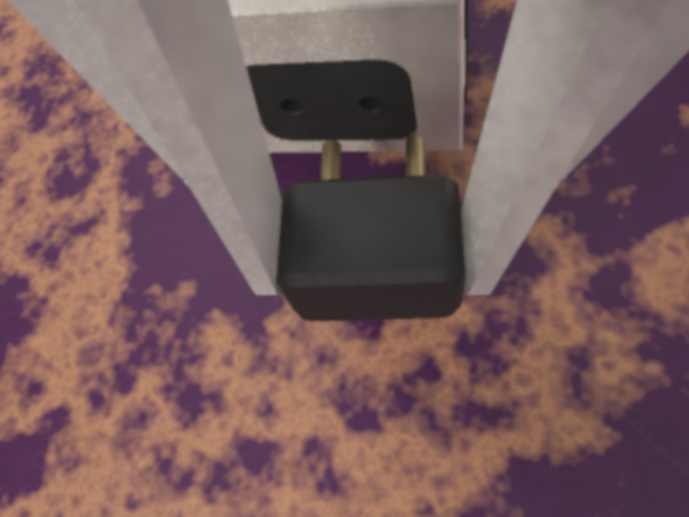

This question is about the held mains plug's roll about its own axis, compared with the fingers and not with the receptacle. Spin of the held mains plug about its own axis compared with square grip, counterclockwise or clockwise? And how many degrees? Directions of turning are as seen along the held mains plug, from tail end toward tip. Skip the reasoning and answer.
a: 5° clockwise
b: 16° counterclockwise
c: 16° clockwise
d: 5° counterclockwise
d
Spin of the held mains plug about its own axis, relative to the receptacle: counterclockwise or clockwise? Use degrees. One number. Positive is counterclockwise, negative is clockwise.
-4
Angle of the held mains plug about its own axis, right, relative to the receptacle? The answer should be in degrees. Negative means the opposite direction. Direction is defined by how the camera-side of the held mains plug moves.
4
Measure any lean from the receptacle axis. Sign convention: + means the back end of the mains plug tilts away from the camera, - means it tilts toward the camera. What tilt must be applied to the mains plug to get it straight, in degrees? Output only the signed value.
+6
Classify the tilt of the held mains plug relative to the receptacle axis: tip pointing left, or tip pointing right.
Left
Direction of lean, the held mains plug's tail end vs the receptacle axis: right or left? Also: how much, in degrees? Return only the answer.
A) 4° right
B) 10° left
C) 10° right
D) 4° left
A
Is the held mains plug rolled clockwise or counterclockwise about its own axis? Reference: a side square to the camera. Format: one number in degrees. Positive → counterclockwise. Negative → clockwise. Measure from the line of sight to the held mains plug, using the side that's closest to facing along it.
5
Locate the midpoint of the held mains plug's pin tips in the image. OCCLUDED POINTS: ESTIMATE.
(373, 141)
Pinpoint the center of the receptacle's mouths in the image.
(331, 106)
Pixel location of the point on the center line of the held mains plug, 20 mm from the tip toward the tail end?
(373, 218)
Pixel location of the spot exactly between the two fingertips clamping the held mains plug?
(372, 264)
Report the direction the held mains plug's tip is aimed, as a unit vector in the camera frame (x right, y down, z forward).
[0.00, -0.91, 0.41]
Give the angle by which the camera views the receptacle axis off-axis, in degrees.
56
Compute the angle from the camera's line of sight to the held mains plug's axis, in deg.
54
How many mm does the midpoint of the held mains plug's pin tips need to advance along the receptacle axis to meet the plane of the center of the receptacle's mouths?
8.2 mm
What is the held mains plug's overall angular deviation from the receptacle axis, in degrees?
7
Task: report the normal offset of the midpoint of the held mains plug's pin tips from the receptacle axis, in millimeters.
10.5
